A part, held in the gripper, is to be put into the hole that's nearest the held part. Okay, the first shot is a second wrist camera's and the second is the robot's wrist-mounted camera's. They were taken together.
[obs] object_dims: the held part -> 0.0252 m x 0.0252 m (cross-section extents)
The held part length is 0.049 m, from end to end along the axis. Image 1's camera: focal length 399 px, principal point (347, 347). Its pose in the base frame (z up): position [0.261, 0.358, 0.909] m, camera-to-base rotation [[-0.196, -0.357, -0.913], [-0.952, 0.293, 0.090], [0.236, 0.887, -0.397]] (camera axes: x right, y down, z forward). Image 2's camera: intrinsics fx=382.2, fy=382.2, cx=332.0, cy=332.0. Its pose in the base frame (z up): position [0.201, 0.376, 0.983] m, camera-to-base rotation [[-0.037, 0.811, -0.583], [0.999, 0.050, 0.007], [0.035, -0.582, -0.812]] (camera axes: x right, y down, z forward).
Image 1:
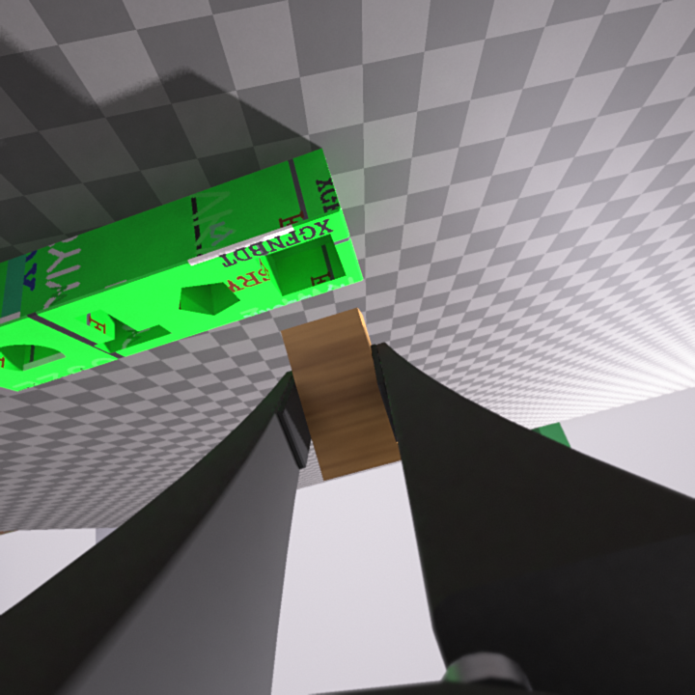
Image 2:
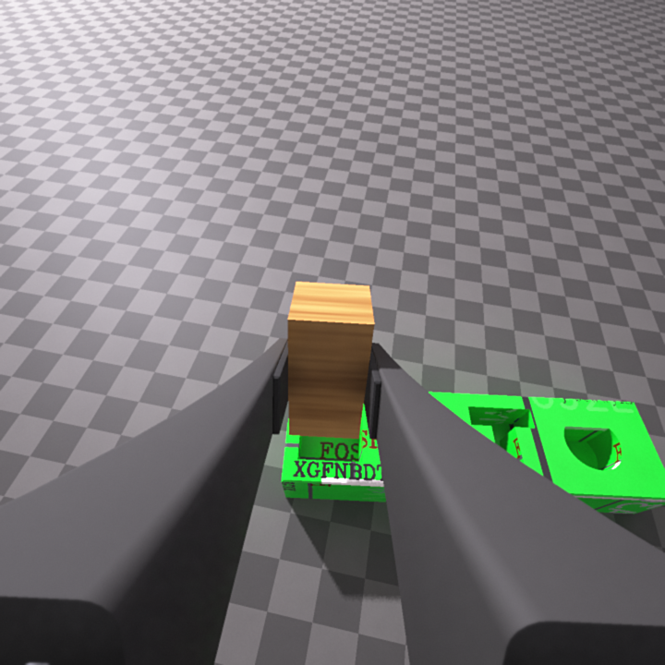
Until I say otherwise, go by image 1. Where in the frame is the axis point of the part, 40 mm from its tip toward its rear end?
(357, 435)
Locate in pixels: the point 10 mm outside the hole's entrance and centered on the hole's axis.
(309, 290)
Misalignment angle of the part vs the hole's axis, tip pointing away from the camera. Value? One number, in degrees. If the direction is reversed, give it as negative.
-21
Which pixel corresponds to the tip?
(324, 322)
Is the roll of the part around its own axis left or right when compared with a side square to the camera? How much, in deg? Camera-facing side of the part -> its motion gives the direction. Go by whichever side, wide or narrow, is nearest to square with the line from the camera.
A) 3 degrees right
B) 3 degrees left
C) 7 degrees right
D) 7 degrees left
D
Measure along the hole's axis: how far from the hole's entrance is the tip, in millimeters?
26 mm
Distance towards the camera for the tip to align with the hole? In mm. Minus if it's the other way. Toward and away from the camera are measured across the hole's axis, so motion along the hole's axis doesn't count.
-4
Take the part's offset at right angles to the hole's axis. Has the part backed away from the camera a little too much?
No
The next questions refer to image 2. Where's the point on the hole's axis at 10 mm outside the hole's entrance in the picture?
(332, 420)
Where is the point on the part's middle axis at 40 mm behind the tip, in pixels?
(330, 323)
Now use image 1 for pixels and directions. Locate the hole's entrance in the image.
(304, 268)
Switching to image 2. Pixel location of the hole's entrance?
(331, 429)
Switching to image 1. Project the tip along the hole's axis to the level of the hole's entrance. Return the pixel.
(309, 260)
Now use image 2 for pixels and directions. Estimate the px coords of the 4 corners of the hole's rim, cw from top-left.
(302, 399), (362, 402), (362, 462), (297, 459)
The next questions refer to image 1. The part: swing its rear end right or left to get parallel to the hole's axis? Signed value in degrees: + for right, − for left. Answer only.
-3
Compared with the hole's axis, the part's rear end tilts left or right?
Right
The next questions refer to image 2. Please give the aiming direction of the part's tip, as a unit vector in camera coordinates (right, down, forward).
[-0.06, 0.84, 0.54]
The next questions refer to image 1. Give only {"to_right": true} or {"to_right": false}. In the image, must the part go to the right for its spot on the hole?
{"to_right": false}
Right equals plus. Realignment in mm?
-3 mm
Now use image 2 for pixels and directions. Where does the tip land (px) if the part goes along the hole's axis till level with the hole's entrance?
(323, 436)
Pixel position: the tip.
(325, 411)
